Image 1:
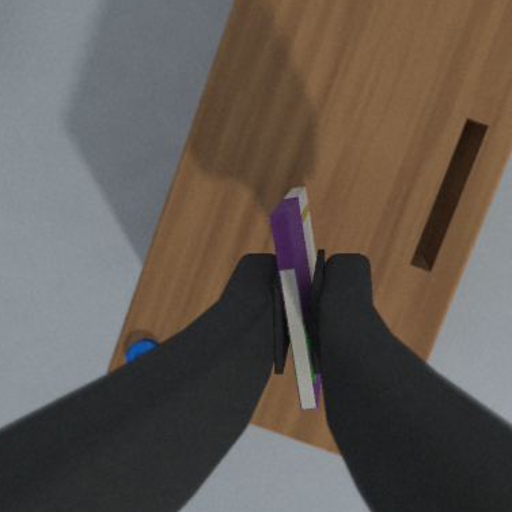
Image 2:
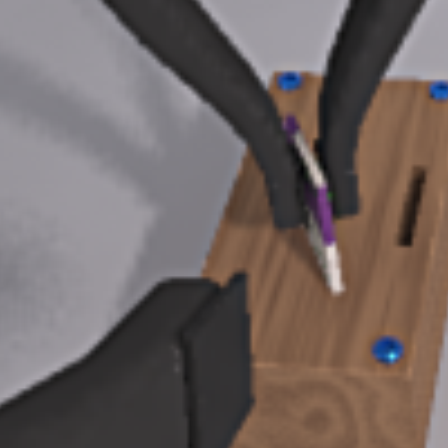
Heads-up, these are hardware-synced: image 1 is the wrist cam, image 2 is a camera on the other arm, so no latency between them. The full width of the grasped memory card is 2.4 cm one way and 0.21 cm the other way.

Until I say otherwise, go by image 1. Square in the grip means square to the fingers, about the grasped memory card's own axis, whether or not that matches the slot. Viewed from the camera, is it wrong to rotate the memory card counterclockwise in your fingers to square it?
Yes

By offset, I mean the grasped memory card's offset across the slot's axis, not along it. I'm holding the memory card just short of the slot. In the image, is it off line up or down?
down

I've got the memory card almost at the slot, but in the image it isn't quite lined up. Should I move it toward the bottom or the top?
top

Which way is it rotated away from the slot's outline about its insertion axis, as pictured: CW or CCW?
CCW

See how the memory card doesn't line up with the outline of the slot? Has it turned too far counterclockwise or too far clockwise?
counterclockwise

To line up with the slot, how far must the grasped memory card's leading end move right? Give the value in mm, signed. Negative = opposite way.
22.6

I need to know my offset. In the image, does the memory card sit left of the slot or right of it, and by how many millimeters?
Left of it, 22.6 mm

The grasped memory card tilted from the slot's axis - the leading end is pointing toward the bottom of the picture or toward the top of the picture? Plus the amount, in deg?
down, 1°
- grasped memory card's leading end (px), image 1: [310, 259]
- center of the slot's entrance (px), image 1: [448, 196]
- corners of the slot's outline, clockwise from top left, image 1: [467, 117], [488, 125], [430, 272], [409, 264]
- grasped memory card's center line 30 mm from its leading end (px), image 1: [295, 309]
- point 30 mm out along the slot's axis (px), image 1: [482, 226]
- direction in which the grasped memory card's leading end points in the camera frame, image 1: [0.00, -0.11, 0.99]
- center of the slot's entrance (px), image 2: [411, 205]
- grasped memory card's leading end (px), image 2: [321, 255]
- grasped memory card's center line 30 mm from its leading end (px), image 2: [305, 156]
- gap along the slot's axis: 0.3 mm
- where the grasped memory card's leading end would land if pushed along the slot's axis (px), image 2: [321, 256]
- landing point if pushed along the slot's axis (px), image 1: [310, 259]
